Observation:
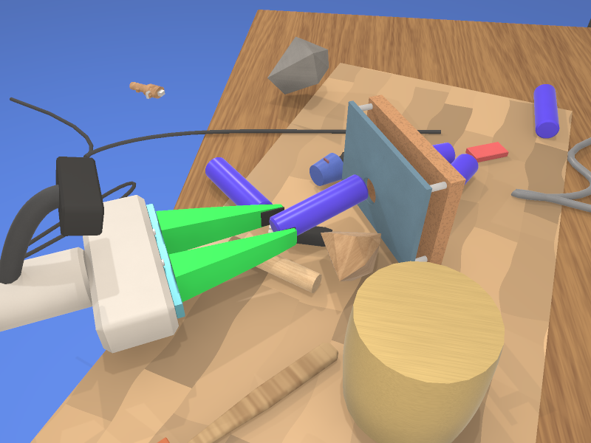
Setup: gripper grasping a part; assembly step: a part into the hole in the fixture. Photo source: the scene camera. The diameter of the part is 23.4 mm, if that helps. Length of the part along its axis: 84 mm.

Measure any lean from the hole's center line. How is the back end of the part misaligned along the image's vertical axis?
Tilted down

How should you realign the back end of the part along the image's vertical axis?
Tilt it up

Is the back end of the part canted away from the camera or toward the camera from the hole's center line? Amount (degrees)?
1.1° away

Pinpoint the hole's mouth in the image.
[368, 191]

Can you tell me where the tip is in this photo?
[361, 186]

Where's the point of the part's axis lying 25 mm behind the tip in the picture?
[336, 199]

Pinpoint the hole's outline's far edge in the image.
[363, 192]

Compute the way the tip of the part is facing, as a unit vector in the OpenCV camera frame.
[0.86, -0.45, 0.24]

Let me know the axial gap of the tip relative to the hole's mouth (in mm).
5

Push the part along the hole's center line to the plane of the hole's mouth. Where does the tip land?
[367, 184]
